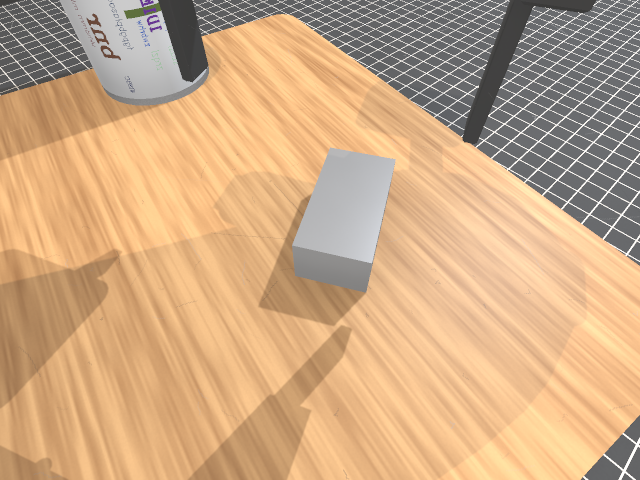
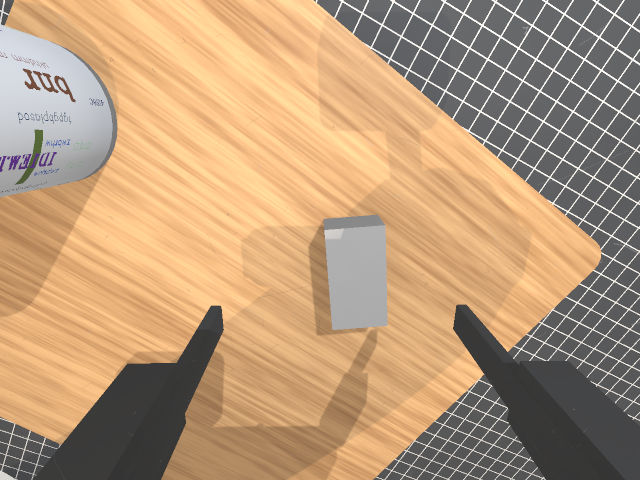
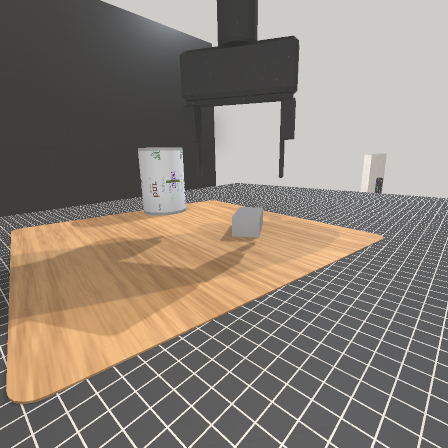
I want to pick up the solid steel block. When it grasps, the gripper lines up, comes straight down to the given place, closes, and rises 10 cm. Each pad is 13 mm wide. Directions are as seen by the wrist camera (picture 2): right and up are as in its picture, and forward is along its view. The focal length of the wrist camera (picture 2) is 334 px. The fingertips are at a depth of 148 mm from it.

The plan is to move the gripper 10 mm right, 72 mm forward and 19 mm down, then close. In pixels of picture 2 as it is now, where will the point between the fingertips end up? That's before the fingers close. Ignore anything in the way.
(348, 320)

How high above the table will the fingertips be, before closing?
6 mm

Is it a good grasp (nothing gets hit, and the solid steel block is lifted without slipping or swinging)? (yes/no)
no
